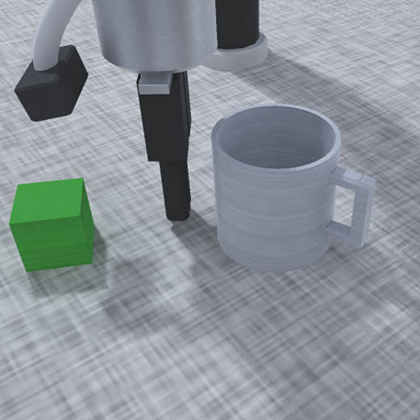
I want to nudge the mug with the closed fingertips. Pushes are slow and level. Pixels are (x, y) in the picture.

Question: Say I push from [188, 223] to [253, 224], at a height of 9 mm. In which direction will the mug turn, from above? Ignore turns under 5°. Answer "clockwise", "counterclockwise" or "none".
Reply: none

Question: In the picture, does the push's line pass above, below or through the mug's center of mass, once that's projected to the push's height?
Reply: Through it

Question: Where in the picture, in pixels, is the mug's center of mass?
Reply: [282, 197]

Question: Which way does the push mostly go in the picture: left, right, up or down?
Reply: right
